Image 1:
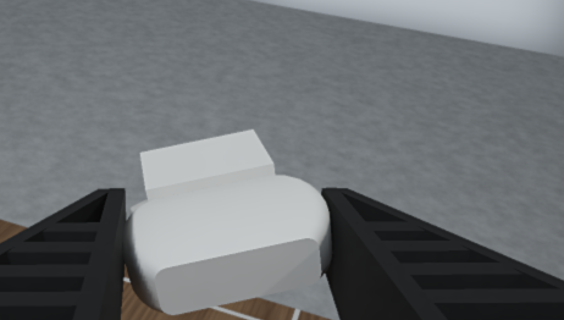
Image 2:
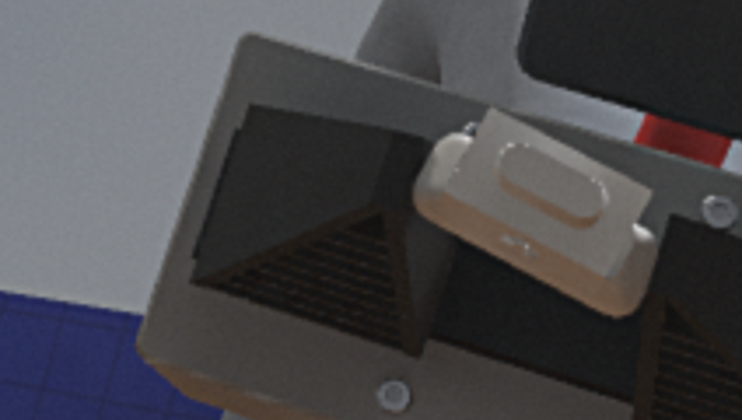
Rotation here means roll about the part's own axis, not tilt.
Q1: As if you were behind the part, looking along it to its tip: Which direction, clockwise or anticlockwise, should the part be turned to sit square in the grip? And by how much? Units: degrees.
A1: 10 degrees clockwise

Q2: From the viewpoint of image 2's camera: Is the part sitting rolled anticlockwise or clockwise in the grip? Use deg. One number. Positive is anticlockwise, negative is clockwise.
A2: -10
